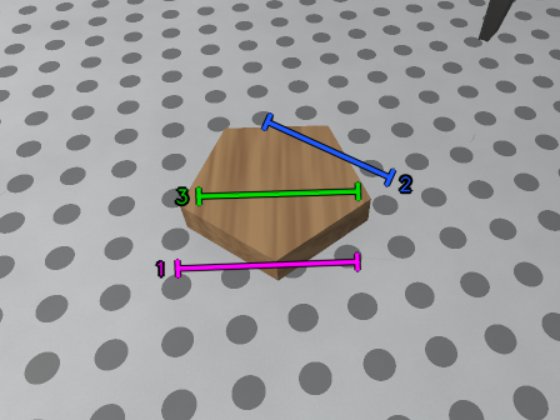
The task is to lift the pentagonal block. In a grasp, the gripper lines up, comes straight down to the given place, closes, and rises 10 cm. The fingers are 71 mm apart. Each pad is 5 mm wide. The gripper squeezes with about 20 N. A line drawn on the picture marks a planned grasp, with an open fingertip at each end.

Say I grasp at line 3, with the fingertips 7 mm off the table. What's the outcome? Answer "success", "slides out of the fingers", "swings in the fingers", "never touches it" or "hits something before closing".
hits something before closing
